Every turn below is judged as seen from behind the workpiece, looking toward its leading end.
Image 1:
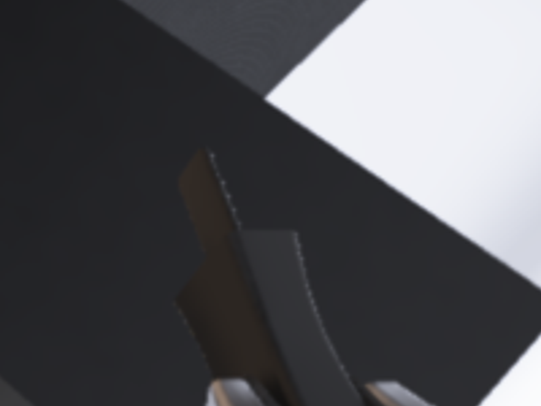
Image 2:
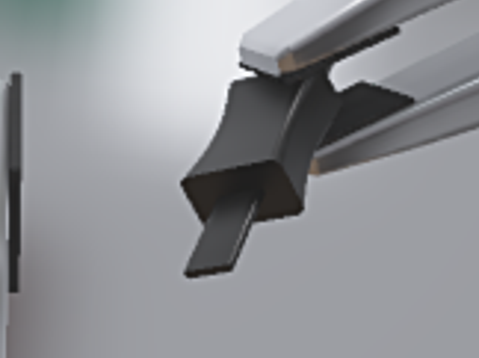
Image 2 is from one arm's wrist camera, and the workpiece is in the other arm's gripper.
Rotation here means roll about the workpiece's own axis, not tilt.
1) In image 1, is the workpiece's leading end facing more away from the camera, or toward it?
Away
